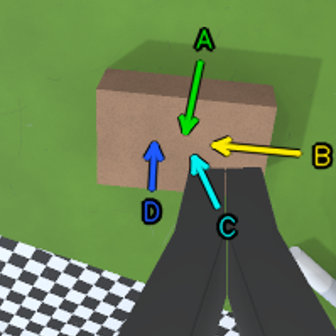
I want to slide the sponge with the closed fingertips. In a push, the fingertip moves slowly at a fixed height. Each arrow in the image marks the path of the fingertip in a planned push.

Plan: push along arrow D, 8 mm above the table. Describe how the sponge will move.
It slides, and turns clockwise by about 15° (seen from above).

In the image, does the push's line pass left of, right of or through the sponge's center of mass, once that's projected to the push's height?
Left of it

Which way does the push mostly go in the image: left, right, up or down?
up

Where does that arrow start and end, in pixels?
From [151, 188] to [154, 144]
